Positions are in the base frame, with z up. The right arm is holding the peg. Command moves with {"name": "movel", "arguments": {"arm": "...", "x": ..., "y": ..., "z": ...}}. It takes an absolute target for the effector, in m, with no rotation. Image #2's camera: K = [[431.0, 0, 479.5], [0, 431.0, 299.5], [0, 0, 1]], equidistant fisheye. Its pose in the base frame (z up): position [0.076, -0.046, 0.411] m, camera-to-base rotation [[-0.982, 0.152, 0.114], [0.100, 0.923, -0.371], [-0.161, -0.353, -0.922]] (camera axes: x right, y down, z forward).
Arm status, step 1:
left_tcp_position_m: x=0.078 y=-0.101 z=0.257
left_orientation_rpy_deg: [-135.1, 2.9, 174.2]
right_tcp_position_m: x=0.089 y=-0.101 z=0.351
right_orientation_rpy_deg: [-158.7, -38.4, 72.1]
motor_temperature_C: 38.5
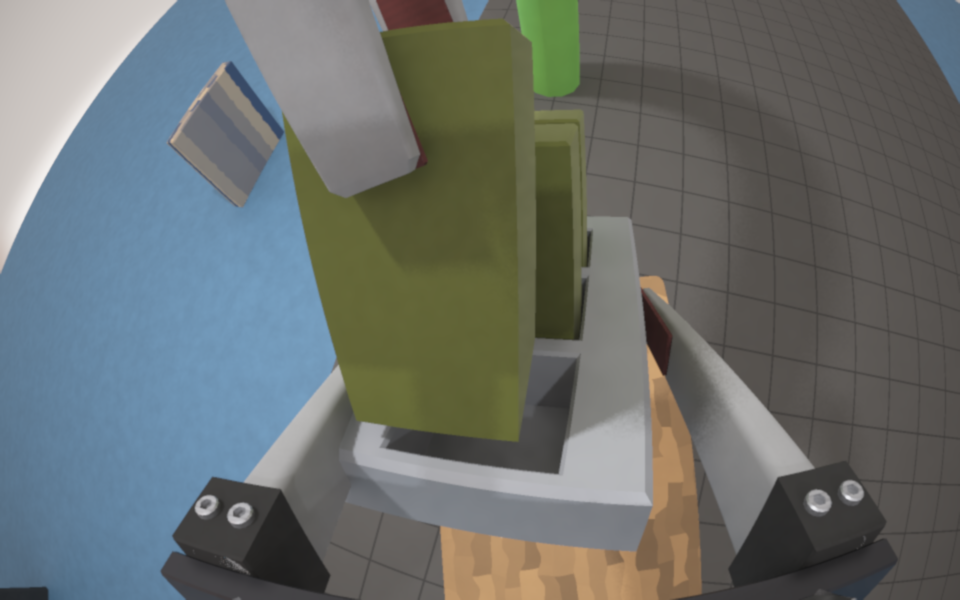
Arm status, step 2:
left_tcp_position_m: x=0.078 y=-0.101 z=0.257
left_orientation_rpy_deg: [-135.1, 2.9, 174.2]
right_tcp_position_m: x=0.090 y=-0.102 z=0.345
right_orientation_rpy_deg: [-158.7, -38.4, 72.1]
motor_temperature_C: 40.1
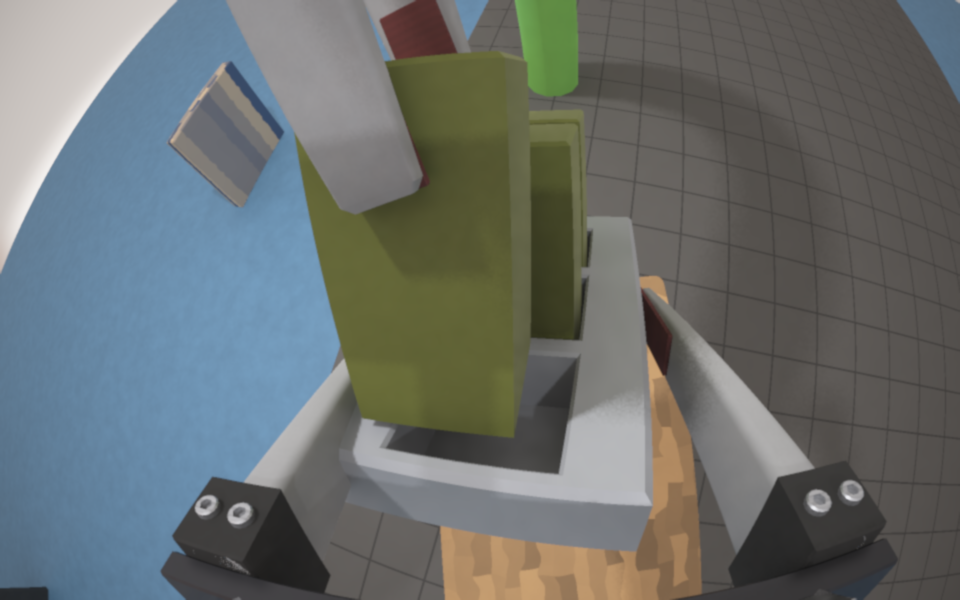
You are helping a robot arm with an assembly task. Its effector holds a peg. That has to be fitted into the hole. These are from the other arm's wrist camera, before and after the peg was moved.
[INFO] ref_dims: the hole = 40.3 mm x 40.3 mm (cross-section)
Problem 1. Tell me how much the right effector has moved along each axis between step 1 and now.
x=0.001 y=-0.001 z=-0.006

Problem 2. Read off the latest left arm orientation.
[-135.1, 2.9, 174.2]

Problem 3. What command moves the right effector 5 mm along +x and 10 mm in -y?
{"name": "movel", "arguments": {"arm": "right", "x": 0.095, "y": -0.112, "z": 0.345}}
